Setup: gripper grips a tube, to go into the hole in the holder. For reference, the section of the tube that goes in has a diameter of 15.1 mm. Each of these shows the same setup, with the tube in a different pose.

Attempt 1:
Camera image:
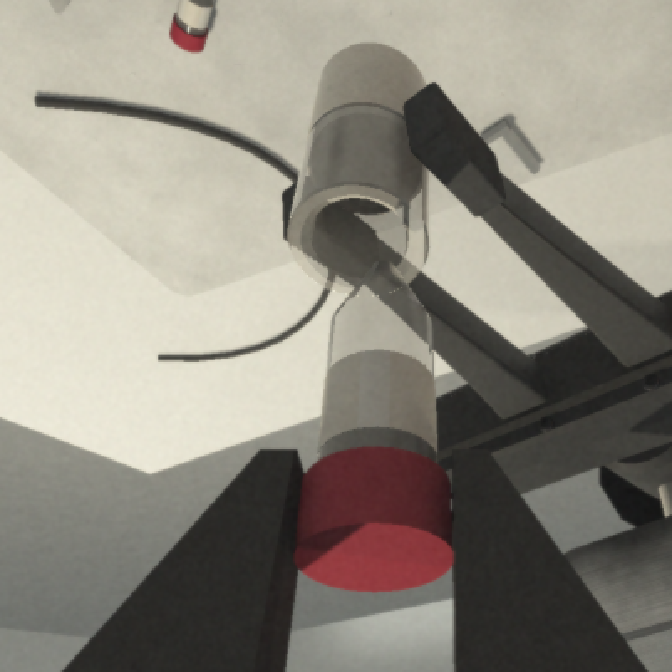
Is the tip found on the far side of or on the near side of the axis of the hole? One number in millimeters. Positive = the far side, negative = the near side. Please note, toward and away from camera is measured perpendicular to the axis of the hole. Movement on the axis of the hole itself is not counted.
0

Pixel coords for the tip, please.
(383, 269)

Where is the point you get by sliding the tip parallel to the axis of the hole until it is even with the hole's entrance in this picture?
(385, 248)

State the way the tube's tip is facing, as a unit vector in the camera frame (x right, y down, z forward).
[-0.03, -0.79, 0.61]

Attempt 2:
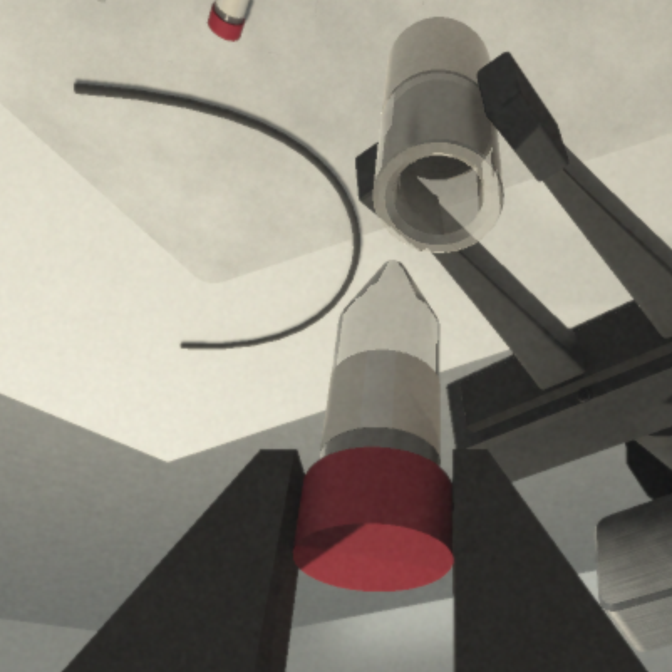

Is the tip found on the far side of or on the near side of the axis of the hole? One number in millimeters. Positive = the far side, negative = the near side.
1

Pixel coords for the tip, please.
(393, 269)

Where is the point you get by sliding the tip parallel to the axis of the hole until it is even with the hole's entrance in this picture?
(398, 202)

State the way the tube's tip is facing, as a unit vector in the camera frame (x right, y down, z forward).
[0.00, -0.79, 0.61]
